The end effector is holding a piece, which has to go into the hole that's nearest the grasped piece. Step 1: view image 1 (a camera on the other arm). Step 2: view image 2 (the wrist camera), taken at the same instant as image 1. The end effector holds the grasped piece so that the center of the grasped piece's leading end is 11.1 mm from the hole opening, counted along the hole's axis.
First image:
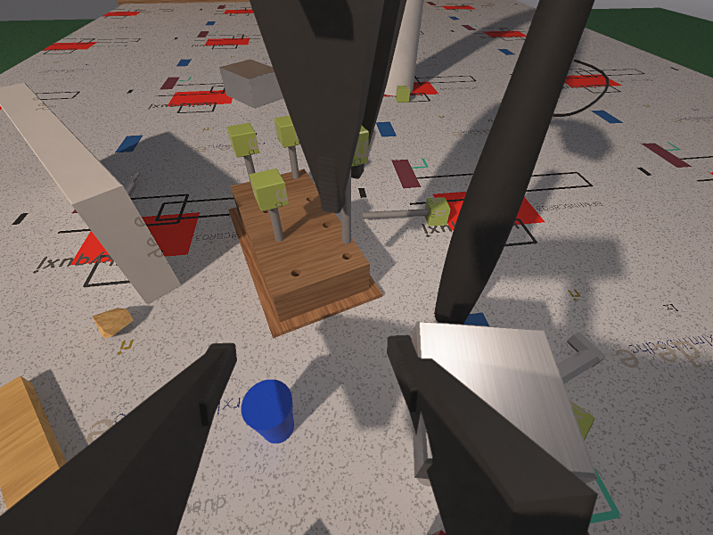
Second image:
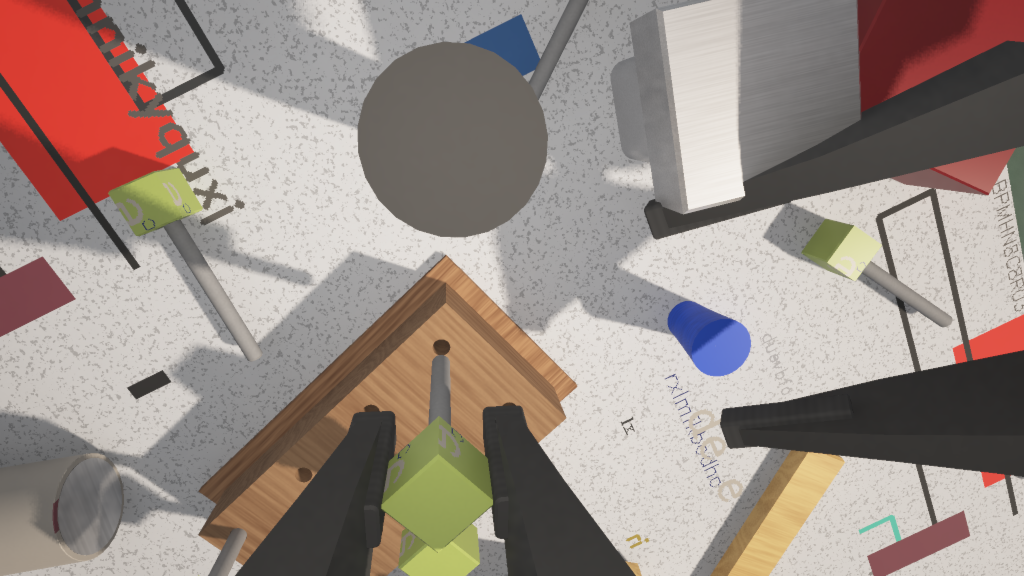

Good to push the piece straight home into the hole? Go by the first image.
Yes. It's lined up and straight, so guide it straight in.
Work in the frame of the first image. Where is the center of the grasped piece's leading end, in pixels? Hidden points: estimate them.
(346, 241)
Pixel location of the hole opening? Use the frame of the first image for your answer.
(346, 256)
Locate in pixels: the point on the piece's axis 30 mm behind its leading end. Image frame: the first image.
(345, 195)
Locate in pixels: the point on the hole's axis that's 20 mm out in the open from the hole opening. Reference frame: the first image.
(346, 229)
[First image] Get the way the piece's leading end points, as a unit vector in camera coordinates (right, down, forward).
[-0.01, 0.68, 0.73]
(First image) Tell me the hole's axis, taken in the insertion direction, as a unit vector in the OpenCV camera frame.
[-0.01, 0.68, 0.73]
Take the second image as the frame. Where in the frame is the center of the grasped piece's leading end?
(441, 362)
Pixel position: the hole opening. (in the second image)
(441, 347)
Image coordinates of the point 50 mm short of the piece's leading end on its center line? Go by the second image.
(438, 464)
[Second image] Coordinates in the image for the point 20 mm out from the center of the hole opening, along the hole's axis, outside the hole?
(440, 375)
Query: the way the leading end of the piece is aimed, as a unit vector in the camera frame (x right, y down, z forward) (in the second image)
[-0.11, -0.28, 0.95]
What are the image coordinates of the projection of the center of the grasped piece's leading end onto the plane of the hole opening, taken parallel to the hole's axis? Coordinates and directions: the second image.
(441, 347)
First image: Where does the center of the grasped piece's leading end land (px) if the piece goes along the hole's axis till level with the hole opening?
(347, 256)
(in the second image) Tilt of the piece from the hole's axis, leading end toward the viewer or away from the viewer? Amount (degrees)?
0 degrees
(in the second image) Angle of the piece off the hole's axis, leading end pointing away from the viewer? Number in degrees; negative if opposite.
0
